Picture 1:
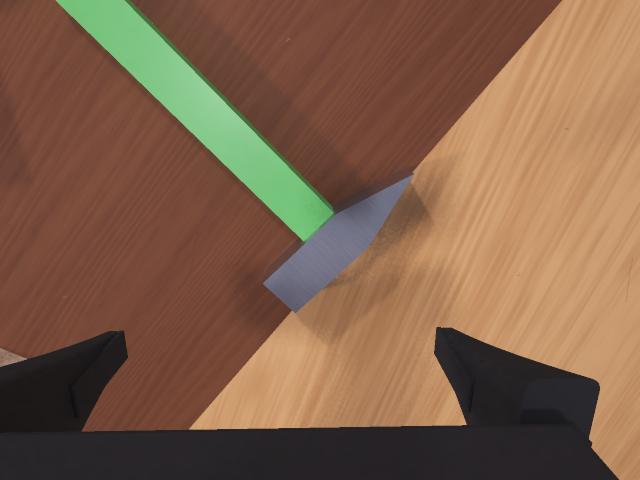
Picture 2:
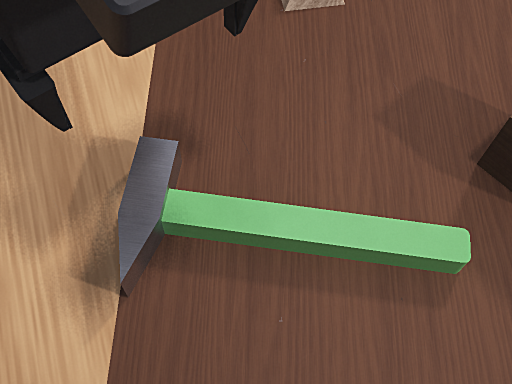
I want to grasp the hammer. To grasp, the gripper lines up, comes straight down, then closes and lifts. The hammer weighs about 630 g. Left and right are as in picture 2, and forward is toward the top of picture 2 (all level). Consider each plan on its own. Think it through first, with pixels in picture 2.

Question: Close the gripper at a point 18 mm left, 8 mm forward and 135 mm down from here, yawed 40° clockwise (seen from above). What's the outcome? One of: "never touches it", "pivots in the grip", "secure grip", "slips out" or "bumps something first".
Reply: Open fingertips: (86, 182) and (221, 188)
Their height above the table: 9 mm
Way in: clear.
The fingers overlap it by 20 mm from their tips.
Width at the pads: 29 mm
Once gripped, the pads press on it about 5° from head-on.
Weight: about 630 g
Center of mass: (166, 204), 21 mm horizontally from the middle of where it's gripped
The pads can hold that.
Answer: secure grip

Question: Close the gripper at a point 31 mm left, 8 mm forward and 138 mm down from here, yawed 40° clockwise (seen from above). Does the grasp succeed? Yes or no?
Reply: Open fingertips: (71, 184) and (204, 190)
Their height above the table: 6 mm
Way in: clear.
The fingers overlap it by 23 mm from their tips.
Width at the pads: 28 mm
Once gripped, the pads press on it head-on.
Weight: about 630 g
Center of mass: (166, 204), 21 mm horizontally from the middle of where it's gripped
The pads can hold that.
Answer: Yes

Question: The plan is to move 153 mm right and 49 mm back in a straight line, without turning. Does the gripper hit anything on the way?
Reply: Path of the gripper's tip: (152, 74) to (459, 157)
Height above the table: 144 mm to 144 mm
Nothing is in the way.
Answer: No
